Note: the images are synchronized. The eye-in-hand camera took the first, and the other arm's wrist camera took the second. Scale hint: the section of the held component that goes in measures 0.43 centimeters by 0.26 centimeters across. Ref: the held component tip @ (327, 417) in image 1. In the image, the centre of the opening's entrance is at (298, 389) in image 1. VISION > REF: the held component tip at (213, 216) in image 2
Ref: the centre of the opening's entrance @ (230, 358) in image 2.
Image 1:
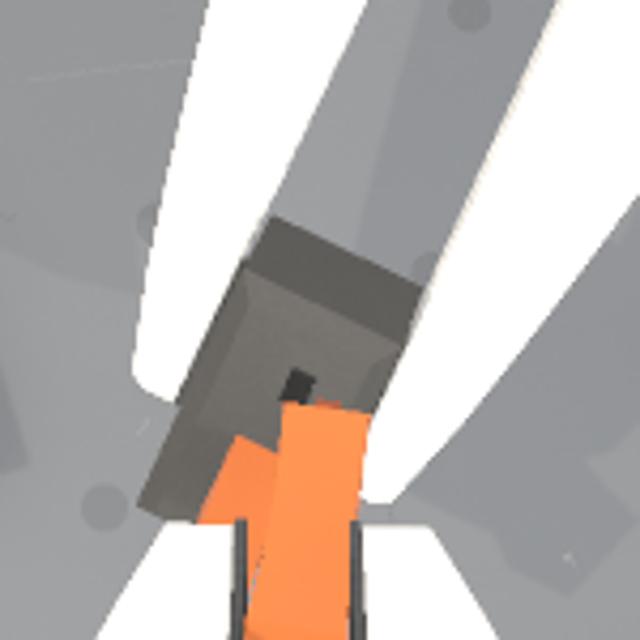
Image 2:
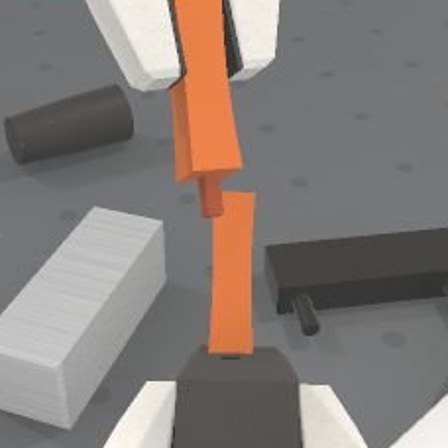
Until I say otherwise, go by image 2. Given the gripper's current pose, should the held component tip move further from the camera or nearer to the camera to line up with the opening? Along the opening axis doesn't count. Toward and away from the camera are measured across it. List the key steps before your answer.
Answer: Image 2: tip at (213, 216), opening at (230, 358)
Image 1: tip at (327, 417), opening at (298, 389)
Let g be the gap along the axis, d the offset away from image 2's camera, and s the offset to the right in image 2
s ≈ -3.3 mm
In image 2 it looks 22.3 mm out along the axis: 0.99 g + 0.1 d = 22.3
In image 1 it looks 1.3 mm out along the axis: 0.53 g + 0.85 d - 0.02 s = 1.3
Solving: g = 23.9 mm, d = -13.4 mm
Answer: further
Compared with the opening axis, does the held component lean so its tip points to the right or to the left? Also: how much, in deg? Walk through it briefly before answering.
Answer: Tip at (213, 216)
30 mm back along its center line: (193, 40)
If it were straight, that would be at (216, 37)
The difference has a component of 23.7 px to the left
At about 5.93 px/mm, that's 23.7 / 5.93 = 4.0 mm
Its back end leans asin(4.0 / 30) = 8° that way, so its tip points to the right
Answer: 8° right
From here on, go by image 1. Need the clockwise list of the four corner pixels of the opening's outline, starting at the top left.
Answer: (293, 366), (318, 379), (302, 412), (277, 400)
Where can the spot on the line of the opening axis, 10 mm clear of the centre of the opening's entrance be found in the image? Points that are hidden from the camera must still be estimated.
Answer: (279, 435)
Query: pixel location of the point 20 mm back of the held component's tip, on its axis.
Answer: (309, 550)
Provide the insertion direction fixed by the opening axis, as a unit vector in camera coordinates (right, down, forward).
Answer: [0.27, -0.30, 0.92]
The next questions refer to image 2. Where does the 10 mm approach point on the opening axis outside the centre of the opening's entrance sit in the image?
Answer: (231, 299)
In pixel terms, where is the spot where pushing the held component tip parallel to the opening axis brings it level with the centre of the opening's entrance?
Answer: (209, 366)
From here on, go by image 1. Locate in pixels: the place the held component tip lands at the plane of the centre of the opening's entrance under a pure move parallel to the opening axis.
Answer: (368, 307)
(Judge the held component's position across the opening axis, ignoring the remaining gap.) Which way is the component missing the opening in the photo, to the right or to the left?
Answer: It's missing it to the right.
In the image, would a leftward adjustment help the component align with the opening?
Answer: Yes
